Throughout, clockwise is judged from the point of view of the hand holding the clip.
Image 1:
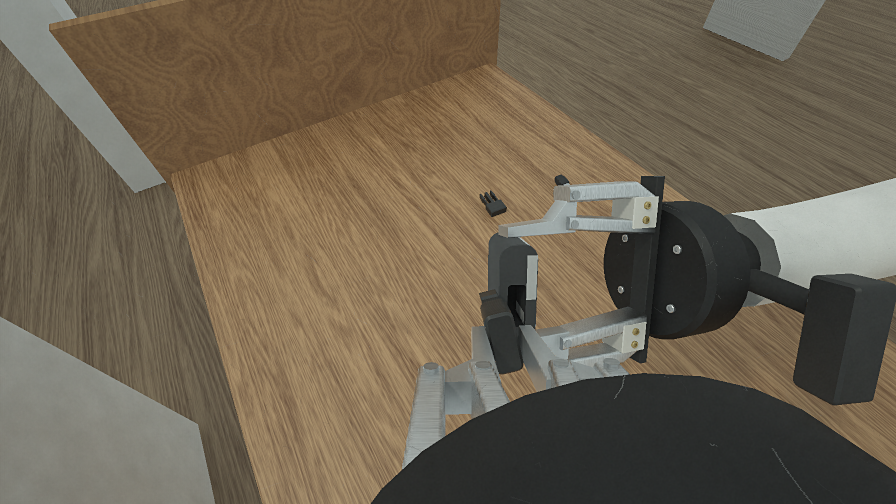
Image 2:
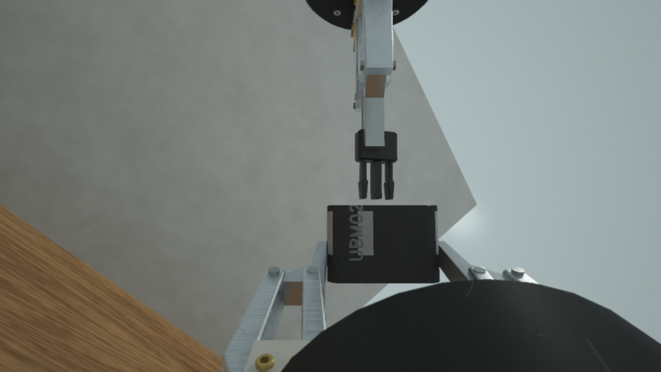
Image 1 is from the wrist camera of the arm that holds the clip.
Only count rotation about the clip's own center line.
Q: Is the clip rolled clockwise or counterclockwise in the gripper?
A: counterclockwise
